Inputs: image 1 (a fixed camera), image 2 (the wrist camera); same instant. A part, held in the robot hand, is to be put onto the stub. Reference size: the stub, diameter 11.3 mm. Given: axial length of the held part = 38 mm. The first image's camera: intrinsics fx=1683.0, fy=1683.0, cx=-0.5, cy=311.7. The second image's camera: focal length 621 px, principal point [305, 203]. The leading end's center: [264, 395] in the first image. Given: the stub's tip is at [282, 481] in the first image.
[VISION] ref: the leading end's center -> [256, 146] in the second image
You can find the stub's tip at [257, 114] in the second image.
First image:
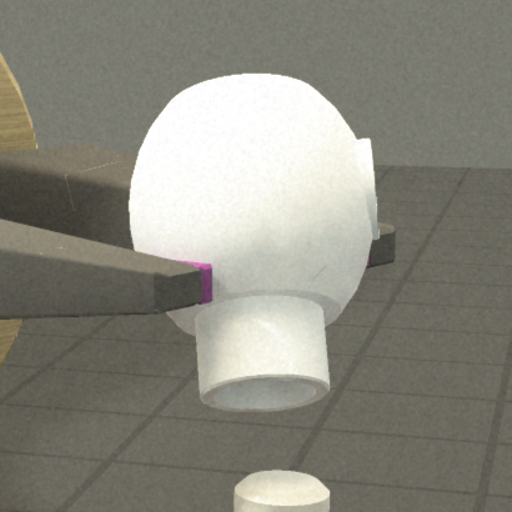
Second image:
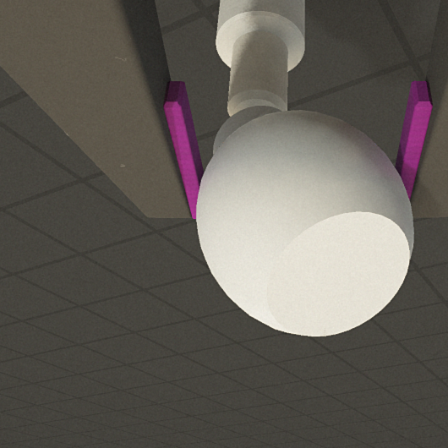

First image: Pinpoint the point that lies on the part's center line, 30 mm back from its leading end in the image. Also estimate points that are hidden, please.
[246, 166]
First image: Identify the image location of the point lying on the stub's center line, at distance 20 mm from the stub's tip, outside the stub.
[286, 317]
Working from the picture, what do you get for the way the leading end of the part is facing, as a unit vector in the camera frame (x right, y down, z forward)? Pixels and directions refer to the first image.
[0.02, 0.94, -0.33]
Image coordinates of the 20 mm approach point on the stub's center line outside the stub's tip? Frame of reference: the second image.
[252, 204]
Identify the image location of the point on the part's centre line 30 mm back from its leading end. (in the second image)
[318, 242]
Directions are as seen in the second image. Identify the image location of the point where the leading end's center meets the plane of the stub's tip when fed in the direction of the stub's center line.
[258, 103]
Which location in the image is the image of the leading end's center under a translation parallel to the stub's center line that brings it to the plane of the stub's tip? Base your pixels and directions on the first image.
[262, 474]
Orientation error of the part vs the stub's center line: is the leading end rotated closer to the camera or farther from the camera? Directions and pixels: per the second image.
Farther
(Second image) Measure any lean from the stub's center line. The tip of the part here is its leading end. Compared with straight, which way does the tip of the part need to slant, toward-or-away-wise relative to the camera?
Toward the camera
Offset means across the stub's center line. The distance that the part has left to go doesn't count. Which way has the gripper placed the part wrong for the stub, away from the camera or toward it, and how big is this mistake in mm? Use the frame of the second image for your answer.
Toward the camera, 3.2 mm.
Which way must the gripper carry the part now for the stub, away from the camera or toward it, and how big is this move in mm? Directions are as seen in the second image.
Away from the camera, 3.2 mm.
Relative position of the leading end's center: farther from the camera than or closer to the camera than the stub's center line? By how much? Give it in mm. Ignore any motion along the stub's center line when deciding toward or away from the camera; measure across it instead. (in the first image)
Farther, 2.3 mm
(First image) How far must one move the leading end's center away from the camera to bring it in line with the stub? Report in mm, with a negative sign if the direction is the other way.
-2.3
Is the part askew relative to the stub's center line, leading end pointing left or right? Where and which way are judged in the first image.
Right
